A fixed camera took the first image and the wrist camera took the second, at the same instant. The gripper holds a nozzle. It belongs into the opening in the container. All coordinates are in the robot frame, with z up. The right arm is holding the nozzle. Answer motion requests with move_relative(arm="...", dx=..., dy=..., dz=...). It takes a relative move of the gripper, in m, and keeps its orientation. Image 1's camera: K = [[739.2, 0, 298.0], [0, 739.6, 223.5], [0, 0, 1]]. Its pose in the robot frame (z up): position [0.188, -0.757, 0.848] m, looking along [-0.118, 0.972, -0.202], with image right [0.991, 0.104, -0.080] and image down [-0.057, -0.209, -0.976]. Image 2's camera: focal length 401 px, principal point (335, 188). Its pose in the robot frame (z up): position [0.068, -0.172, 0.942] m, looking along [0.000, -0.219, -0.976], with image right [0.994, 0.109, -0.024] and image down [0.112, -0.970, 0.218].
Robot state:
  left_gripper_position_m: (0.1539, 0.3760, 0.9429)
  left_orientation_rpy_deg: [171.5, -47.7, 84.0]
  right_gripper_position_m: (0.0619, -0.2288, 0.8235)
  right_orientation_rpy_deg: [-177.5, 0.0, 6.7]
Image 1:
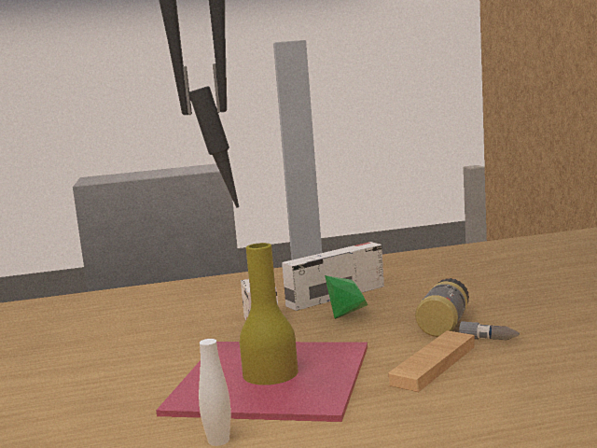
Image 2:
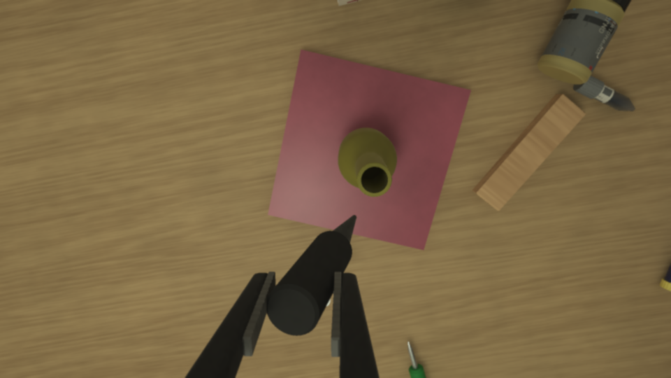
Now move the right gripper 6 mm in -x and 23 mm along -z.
move_relative(arm="right", dx=-0.0060, dy=0.0000, dz=-0.0230)
